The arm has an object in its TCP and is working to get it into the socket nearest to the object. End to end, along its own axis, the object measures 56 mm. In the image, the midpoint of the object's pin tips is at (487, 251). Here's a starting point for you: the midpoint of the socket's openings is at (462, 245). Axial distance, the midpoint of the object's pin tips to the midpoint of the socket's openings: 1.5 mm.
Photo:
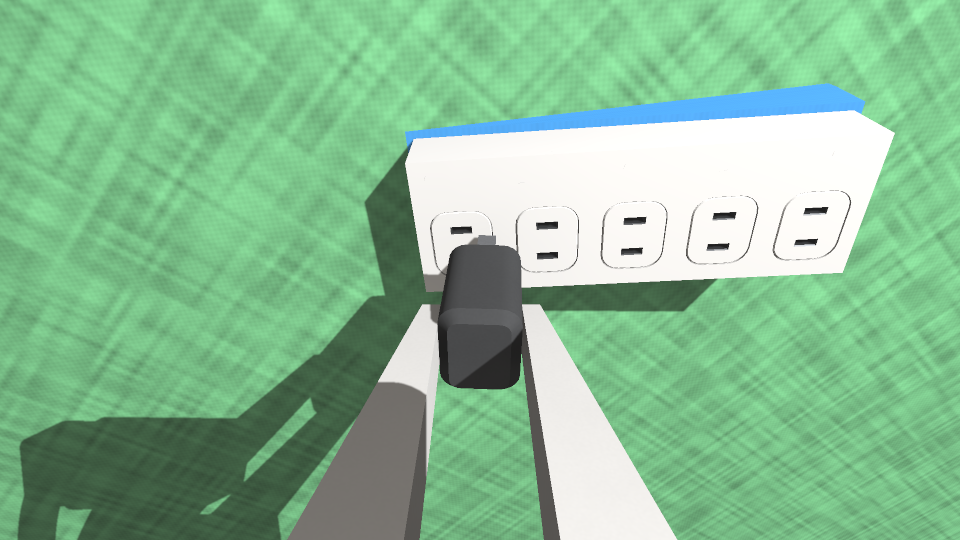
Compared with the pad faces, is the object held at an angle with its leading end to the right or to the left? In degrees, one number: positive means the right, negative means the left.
2.9
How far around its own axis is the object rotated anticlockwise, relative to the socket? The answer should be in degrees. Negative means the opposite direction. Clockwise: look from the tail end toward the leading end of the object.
-4.3
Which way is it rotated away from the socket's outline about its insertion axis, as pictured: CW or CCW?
CW
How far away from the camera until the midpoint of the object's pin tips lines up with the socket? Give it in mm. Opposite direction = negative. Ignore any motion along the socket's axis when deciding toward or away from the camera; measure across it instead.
-1.1
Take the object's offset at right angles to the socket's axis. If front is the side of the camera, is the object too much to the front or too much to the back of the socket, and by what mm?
Too much to the back, 1.1 mm.
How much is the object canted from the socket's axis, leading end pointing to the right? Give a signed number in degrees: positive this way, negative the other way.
1.5
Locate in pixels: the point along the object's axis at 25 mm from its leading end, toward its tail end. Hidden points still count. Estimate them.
(484, 291)
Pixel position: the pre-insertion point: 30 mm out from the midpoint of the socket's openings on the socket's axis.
(458, 294)
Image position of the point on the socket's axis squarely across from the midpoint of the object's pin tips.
(462, 247)
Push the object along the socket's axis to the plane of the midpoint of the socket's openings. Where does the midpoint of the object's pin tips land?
(487, 249)
